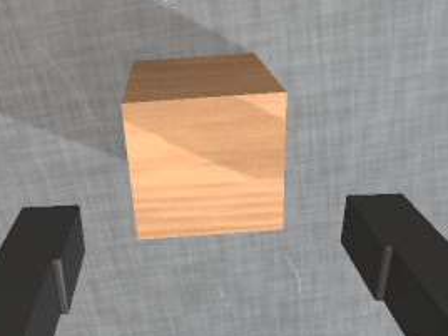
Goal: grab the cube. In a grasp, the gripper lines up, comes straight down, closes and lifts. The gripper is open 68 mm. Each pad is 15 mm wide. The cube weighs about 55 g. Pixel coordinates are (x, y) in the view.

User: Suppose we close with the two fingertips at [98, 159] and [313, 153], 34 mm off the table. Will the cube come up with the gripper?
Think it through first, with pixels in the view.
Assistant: Way in: clear.
The fingers overlap it by 11 mm from their tips.
Width at the pads: 45 mm
Once gripped, the pads press on it head-on.
Weight: about 55 g
Center of mass: [201, 137], 1 mm horizontally from the middle of where it's gripped
The pads can hold that.
Answer: Yes.
